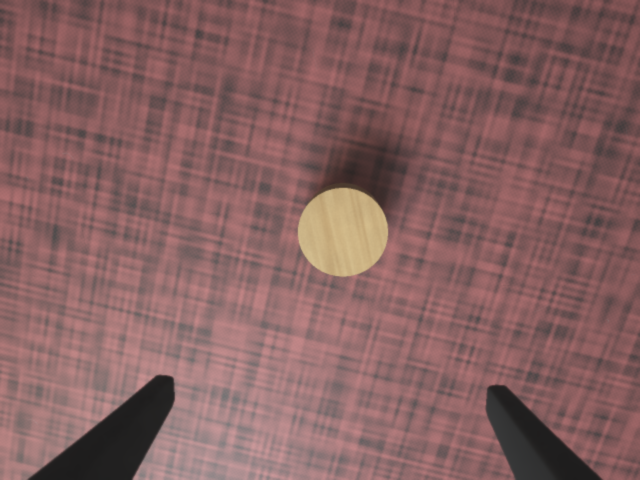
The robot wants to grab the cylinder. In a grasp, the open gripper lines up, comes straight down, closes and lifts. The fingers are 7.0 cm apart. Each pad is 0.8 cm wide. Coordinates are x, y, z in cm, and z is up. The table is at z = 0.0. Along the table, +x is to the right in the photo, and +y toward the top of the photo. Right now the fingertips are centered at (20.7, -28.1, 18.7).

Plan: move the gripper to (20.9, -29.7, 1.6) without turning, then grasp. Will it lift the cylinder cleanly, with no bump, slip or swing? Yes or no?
No

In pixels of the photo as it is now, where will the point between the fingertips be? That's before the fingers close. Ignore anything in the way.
(341, 269)

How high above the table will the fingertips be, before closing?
1.6 cm

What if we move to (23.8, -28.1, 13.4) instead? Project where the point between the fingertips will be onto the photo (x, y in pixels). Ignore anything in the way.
(428, 314)
